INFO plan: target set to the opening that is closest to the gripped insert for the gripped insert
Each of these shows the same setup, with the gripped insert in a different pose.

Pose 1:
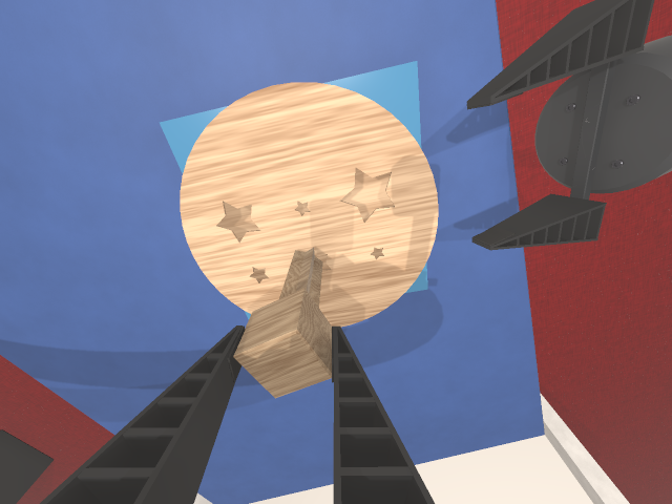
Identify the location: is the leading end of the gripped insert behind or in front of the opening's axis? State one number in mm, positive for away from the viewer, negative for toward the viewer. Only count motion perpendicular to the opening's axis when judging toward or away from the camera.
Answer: -4.3
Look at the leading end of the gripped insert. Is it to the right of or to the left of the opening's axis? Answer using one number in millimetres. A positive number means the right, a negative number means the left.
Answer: -8.6

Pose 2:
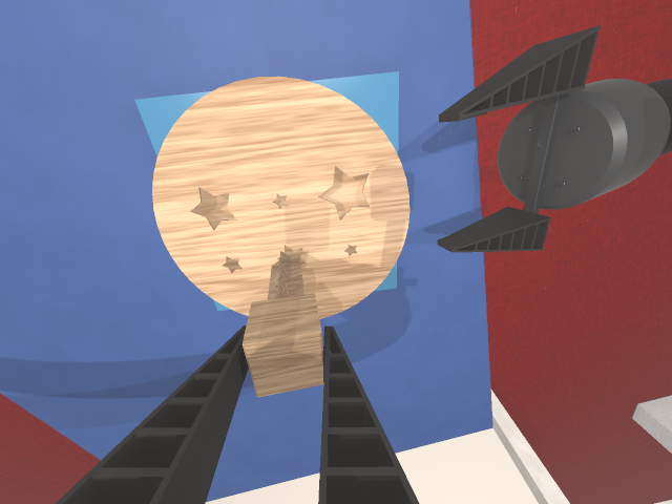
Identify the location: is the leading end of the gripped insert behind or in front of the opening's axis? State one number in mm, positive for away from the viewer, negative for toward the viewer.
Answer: 0.9
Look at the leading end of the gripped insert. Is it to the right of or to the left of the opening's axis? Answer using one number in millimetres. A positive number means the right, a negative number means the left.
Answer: -2.4

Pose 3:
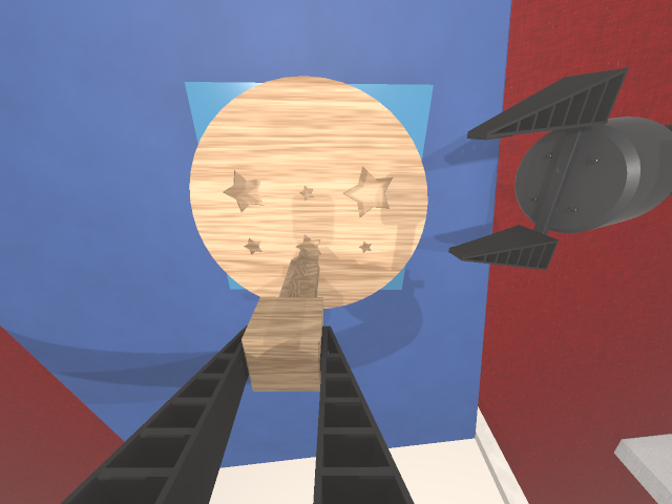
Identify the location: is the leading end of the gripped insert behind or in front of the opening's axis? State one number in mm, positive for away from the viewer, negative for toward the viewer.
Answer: 0.0
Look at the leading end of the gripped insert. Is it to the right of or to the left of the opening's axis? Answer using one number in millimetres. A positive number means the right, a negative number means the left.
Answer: 0.0

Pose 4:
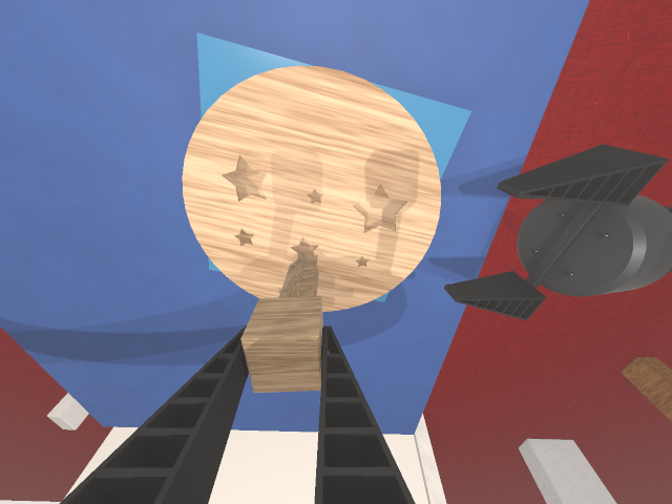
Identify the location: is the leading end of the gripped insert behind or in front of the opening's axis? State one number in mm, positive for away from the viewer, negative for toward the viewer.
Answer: 4.3
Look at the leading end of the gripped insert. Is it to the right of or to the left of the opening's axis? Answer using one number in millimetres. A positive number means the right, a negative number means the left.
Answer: 2.9

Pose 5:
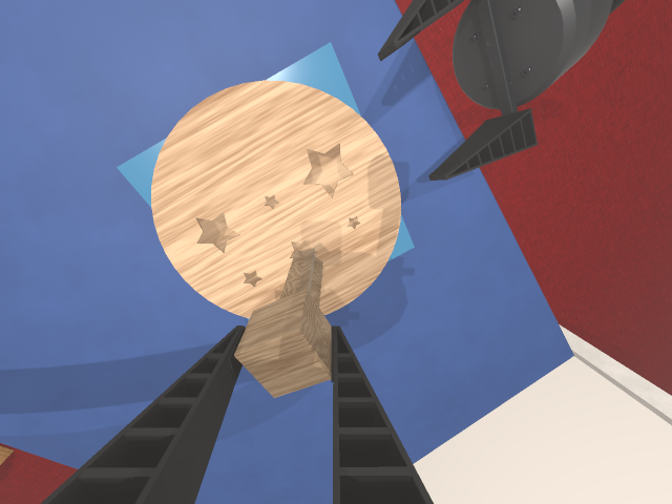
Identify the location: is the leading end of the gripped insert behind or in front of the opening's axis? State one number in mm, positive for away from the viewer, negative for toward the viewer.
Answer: 1.8
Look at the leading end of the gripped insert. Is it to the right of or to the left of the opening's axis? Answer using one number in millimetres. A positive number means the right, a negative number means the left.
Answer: 3.4

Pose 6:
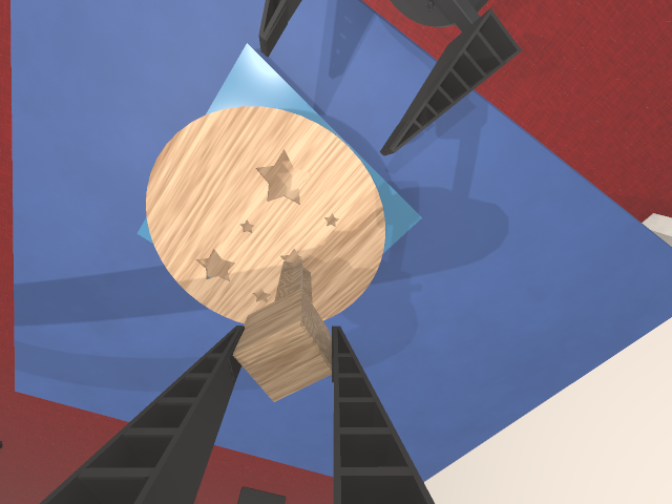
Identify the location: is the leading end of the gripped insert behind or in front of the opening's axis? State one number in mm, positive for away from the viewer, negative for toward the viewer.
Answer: -1.7
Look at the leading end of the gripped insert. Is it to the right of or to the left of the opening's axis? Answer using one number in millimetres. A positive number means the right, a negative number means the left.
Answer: 3.4

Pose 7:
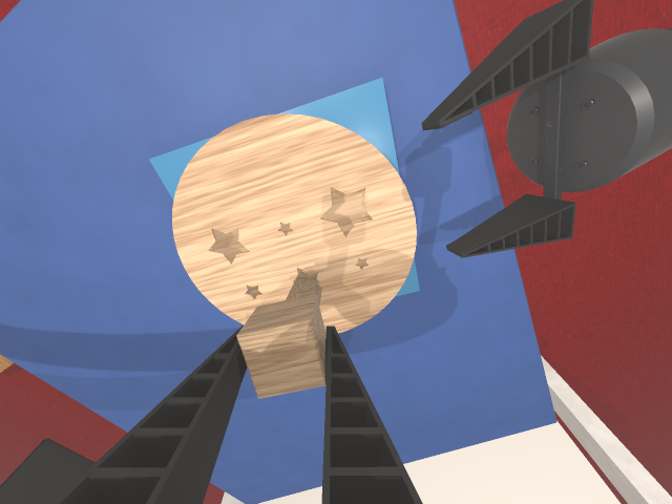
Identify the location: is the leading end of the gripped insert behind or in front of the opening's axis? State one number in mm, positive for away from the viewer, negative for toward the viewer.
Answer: -2.7
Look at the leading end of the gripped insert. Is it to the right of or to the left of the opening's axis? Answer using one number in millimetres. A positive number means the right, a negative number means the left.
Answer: 2.4

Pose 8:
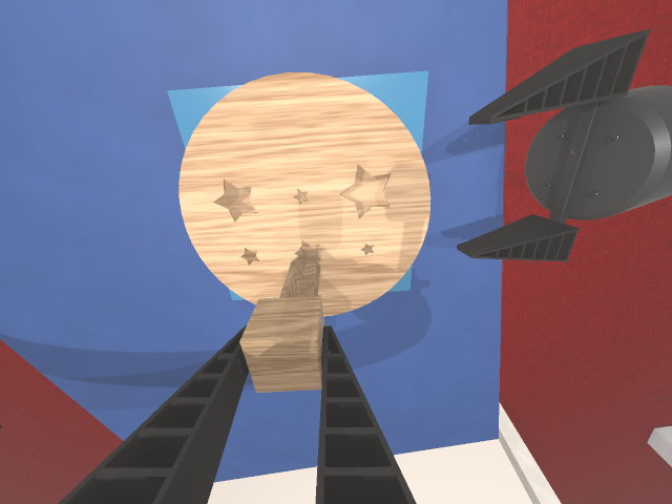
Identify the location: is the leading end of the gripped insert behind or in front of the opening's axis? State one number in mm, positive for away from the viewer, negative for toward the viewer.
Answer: 0.0
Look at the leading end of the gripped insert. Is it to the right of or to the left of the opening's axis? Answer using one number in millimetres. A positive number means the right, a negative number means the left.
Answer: -0.1
